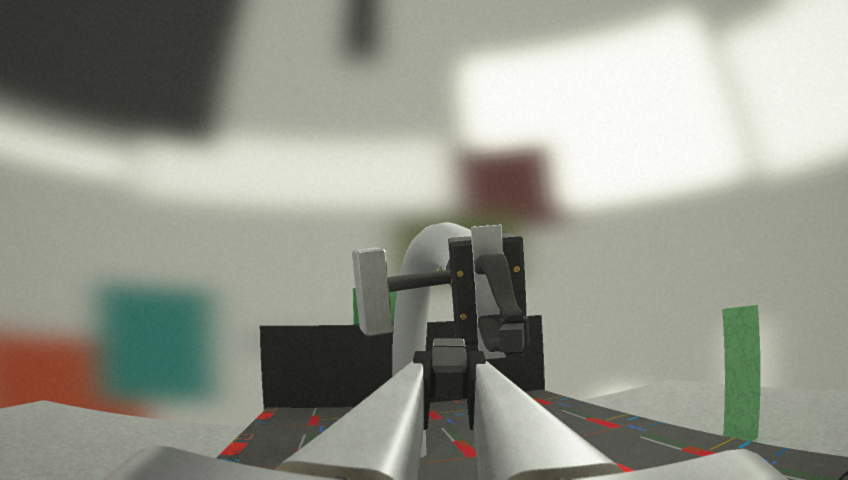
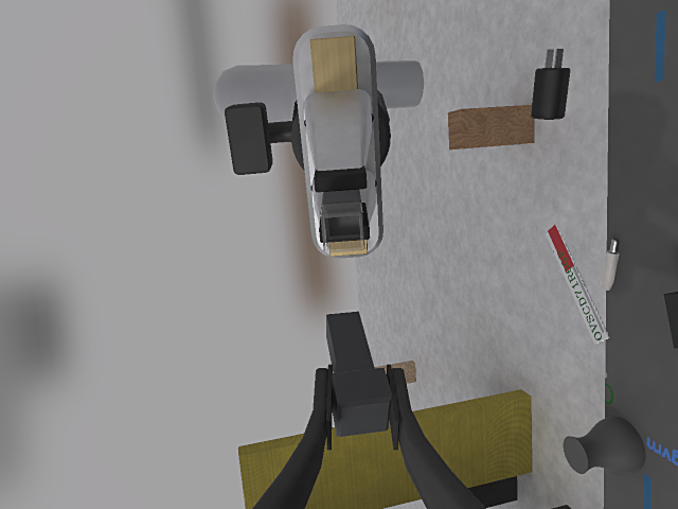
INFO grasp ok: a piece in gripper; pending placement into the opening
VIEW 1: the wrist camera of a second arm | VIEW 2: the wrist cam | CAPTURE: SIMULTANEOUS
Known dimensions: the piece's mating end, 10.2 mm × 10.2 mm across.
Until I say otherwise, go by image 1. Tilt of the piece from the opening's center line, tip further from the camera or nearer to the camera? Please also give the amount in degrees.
11 deg nearer
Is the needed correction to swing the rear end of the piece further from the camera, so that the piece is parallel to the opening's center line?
No
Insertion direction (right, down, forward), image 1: [-0.06, 0.06, -1.00]
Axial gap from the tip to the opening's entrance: 9 mm
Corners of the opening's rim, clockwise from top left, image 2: [324, 218], [359, 215], [361, 247], [327, 250]
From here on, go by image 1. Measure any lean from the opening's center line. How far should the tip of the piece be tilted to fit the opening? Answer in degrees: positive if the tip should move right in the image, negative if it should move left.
+11°
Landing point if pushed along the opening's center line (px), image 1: [513, 347]
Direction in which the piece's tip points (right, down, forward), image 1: [-0.28, -0.08, -0.96]
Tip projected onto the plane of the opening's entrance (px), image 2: [342, 310]
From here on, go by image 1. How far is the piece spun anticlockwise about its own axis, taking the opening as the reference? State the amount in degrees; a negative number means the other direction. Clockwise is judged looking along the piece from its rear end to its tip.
-4
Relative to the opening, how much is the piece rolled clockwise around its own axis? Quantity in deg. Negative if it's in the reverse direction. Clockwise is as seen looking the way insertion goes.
4
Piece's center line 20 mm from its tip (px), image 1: [513, 334]
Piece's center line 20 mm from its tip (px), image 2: [353, 373]
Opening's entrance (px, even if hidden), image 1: [448, 353]
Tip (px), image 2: [342, 324]
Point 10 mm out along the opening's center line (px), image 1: [448, 345]
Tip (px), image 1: [510, 341]
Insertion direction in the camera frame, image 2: [0.00, -0.40, 0.92]
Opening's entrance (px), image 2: [343, 233]
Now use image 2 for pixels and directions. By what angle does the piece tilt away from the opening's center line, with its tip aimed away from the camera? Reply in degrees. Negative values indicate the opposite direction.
-13
